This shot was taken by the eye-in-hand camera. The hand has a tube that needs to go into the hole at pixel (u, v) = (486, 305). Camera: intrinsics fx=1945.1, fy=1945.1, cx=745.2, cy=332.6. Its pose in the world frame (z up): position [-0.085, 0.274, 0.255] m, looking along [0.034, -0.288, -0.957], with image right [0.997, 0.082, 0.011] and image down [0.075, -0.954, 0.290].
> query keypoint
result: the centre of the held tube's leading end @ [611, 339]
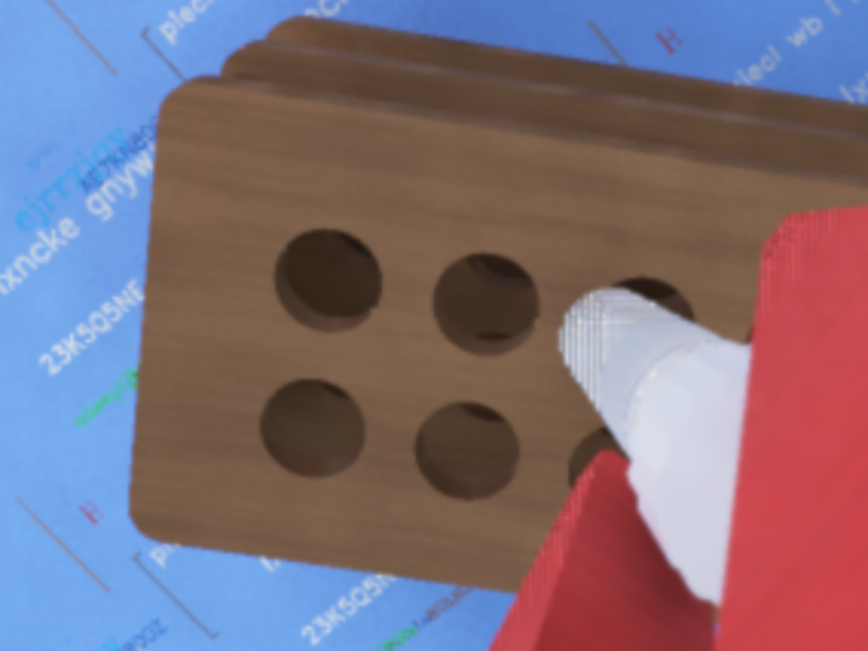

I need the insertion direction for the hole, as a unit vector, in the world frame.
[0.00, 0.00, -1.00]
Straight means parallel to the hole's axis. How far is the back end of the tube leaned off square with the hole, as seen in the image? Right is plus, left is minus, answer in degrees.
4°
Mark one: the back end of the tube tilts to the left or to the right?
right
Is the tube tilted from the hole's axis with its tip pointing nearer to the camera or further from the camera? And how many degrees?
15° further
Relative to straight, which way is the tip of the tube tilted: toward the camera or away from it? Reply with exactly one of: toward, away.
away
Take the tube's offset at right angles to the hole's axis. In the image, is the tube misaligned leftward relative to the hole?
No
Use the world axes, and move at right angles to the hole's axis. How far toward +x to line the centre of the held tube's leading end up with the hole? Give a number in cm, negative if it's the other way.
-1.36
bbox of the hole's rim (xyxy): [432, 252, 540, 356]
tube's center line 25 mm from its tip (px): [634, 359]
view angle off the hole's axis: 17°
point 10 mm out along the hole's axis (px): [474, 332]
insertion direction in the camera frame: [-0.01, -0.29, 0.96]
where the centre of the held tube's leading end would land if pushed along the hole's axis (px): [615, 319]
